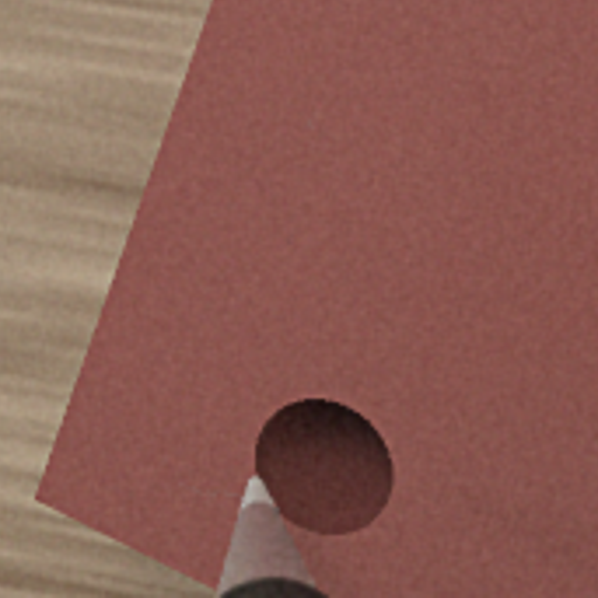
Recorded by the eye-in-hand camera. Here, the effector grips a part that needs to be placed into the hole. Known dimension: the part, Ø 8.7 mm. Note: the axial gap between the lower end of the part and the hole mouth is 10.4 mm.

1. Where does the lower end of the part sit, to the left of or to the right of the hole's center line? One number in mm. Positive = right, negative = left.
-1
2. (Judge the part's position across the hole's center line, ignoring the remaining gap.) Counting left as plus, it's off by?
1 mm
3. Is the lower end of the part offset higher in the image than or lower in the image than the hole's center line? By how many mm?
3 mm higher
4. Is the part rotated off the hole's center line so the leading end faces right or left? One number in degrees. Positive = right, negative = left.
-20
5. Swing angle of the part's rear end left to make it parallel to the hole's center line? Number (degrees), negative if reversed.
20
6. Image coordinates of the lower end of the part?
[255, 483]
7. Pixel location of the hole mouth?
[323, 467]
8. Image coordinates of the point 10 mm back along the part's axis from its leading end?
[263, 562]
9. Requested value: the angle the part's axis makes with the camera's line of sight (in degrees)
26
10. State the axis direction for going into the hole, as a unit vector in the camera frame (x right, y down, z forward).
[0.31, -0.18, 0.93]
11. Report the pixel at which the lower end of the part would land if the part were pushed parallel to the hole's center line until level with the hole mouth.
[303, 417]
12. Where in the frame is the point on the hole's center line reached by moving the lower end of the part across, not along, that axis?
[276, 536]
